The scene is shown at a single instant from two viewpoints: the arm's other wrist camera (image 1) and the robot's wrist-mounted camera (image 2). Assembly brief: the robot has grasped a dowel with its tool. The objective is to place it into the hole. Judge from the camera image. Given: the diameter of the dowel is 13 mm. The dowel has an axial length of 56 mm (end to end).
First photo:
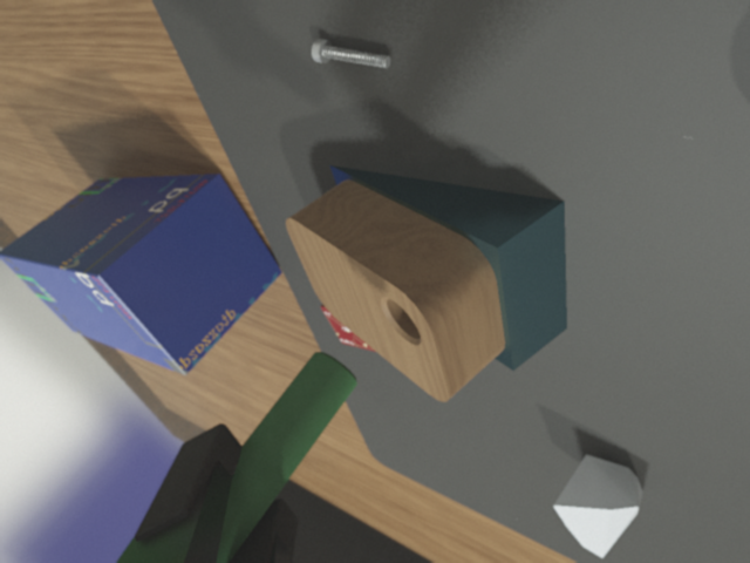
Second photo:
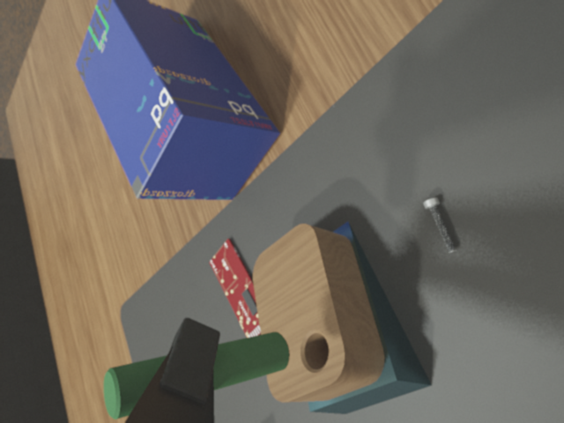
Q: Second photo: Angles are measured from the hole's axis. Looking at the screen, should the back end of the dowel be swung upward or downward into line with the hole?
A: upward
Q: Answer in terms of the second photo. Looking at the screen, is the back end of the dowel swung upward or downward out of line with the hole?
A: downward
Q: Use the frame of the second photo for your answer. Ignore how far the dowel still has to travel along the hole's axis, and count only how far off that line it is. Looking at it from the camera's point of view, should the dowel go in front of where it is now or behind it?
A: behind
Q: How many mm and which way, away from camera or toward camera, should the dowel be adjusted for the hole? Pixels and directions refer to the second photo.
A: 5.0 mm away from the camera.
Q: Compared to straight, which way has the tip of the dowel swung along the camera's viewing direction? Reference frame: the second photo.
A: Toward the camera
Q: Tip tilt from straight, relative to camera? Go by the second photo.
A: 3° toward the camera.
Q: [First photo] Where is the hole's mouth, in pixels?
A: (400, 321)
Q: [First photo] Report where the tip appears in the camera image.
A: (337, 366)
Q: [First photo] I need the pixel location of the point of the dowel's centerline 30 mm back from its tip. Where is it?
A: (257, 472)
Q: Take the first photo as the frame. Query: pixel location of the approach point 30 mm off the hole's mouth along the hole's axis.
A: (311, 393)
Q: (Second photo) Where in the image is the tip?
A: (279, 350)
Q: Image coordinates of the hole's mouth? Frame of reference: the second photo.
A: (314, 350)
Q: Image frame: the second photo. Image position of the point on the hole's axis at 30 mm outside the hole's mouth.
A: (251, 347)
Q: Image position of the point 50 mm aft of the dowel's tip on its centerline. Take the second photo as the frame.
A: (134, 387)
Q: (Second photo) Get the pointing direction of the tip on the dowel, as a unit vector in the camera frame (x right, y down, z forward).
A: [0.79, 0.00, 0.61]
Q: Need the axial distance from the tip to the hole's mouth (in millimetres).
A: 21.6 mm
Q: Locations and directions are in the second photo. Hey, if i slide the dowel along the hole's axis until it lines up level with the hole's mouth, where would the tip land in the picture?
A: (323, 353)
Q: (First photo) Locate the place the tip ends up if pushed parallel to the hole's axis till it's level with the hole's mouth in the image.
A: (402, 313)
